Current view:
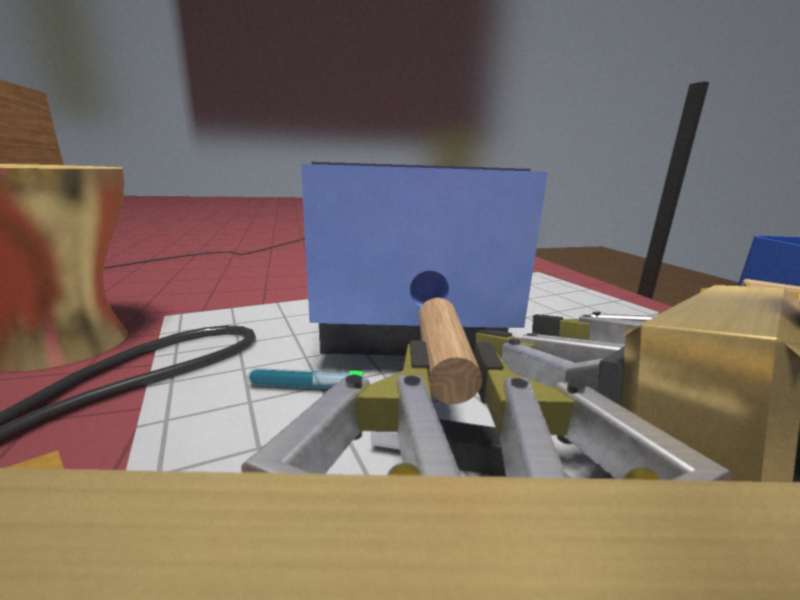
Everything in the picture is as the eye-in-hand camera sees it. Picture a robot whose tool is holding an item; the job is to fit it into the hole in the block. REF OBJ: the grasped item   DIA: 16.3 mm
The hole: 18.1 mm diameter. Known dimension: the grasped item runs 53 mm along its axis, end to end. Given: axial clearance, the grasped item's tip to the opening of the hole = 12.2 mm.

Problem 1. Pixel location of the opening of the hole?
[429, 289]
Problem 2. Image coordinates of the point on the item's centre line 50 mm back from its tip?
[453, 375]
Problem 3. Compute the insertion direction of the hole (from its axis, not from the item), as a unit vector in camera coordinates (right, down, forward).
[-0.01, -0.33, 0.94]
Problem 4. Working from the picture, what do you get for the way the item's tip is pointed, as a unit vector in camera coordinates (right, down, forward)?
[-0.01, -0.33, 0.94]
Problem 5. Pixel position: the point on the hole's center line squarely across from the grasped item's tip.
[431, 298]
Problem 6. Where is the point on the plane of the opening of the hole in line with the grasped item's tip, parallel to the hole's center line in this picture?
[434, 306]
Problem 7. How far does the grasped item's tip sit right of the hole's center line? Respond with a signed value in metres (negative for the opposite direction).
+0.0004
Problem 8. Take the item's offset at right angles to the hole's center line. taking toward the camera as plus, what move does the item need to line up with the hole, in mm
+8.5 mm
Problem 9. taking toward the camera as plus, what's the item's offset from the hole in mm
-8.5 mm
